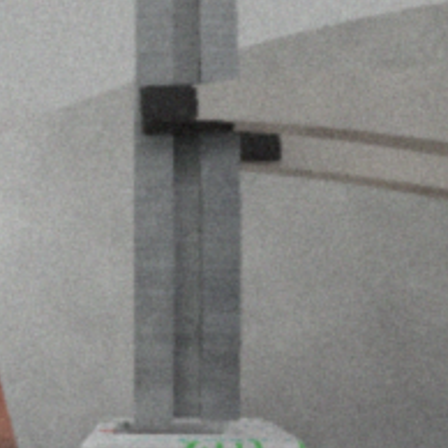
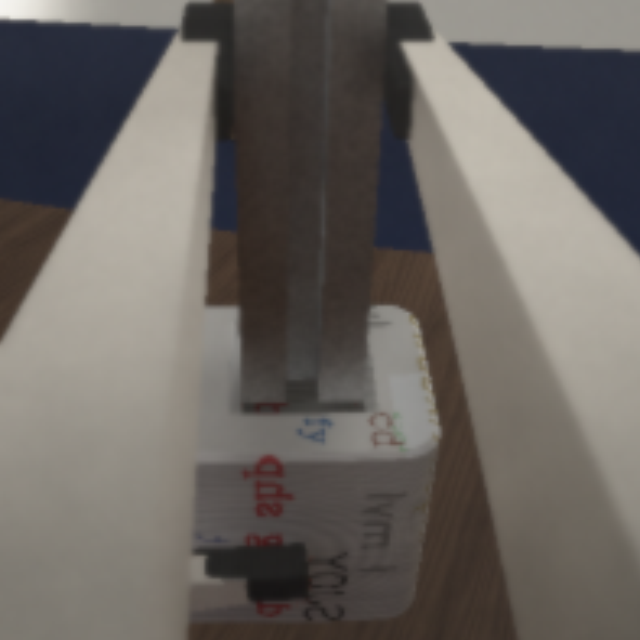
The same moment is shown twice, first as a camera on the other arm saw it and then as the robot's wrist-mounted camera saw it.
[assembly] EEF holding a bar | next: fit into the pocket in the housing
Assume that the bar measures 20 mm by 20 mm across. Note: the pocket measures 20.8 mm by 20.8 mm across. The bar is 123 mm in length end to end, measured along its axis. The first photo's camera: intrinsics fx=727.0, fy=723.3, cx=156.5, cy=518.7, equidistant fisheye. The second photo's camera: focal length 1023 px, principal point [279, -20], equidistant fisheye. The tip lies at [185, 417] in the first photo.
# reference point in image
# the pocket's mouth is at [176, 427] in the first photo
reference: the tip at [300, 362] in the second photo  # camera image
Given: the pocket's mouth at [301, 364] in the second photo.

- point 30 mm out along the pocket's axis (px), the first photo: [176, 280]
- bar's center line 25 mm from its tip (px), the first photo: [185, 294]
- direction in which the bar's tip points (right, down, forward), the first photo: [0.00, 0.97, 0.23]
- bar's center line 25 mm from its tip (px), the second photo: [302, 247]
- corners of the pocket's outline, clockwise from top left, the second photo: [241, 326], [355, 324], [365, 404], [240, 406]
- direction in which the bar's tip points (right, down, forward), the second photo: [0.00, 0.93, 0.36]
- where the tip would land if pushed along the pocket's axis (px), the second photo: [299, 370]
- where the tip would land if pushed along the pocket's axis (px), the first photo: [185, 427]
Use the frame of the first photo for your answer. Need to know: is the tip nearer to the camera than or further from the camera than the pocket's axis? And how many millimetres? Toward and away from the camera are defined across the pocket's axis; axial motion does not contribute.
0.2 mm nearer
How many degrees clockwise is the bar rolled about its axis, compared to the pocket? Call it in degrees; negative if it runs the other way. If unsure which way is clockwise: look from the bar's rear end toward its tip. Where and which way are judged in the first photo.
0
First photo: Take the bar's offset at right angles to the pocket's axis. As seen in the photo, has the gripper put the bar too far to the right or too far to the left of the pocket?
It has put it too far to the right.
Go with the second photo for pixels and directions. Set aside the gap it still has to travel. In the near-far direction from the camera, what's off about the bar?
It's too near the camera.
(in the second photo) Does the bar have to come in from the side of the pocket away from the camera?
No
